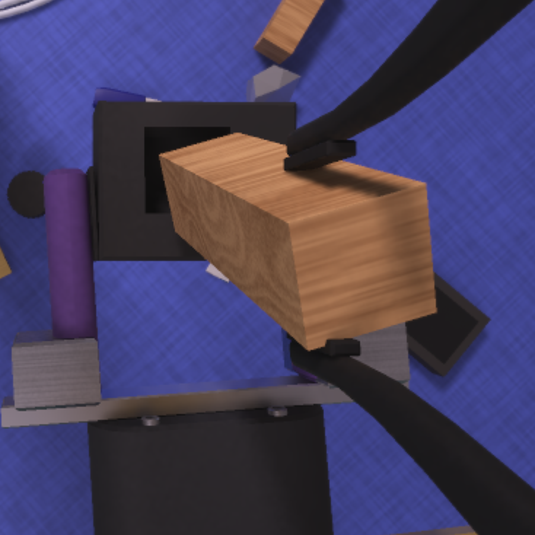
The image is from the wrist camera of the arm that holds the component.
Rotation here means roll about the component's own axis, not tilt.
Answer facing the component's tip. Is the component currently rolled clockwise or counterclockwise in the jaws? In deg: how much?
17 deg clockwise
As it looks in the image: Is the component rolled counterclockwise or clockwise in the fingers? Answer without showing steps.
Counterclockwise
